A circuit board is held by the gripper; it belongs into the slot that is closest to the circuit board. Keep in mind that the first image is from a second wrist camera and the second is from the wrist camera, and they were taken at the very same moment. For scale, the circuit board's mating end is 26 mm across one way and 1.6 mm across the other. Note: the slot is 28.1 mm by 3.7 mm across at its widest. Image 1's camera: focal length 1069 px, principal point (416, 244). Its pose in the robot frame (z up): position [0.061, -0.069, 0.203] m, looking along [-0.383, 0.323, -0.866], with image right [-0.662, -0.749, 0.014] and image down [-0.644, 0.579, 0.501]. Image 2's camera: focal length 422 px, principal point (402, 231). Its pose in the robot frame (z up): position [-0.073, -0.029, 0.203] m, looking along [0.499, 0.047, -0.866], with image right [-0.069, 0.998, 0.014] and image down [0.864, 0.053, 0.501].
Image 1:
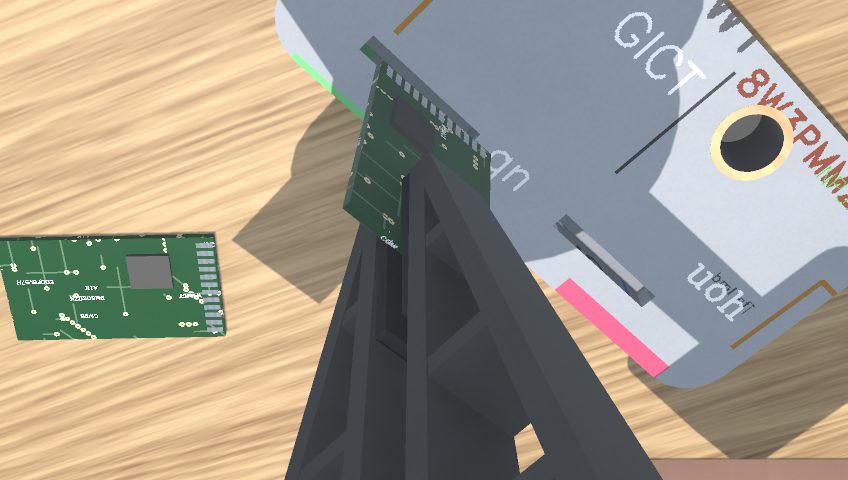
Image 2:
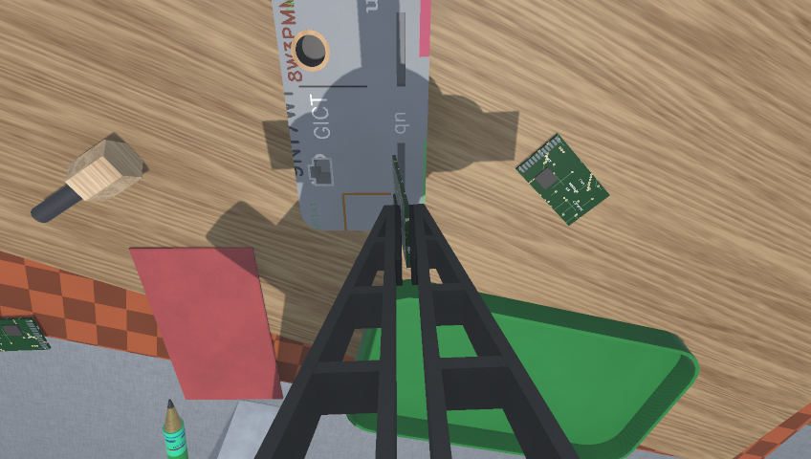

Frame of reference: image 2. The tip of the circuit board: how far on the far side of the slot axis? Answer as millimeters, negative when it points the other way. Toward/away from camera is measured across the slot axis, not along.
-0.2
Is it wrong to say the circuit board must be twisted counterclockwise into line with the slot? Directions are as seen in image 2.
Yes
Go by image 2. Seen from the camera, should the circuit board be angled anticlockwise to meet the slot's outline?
No
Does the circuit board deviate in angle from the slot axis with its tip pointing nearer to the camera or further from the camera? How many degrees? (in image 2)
1 deg nearer
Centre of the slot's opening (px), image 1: (421, 92)
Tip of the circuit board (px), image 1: (434, 110)
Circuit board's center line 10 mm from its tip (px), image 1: (431, 136)
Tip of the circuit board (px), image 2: (394, 182)
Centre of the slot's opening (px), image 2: (401, 171)
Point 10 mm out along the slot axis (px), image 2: (401, 180)
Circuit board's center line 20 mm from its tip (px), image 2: (399, 202)
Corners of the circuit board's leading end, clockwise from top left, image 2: (391, 155), (395, 154), (397, 208), (394, 208)
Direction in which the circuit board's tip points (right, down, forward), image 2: [-0.11, -0.51, 0.85]
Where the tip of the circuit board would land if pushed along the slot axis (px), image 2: (395, 171)
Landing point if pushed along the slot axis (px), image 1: (432, 82)
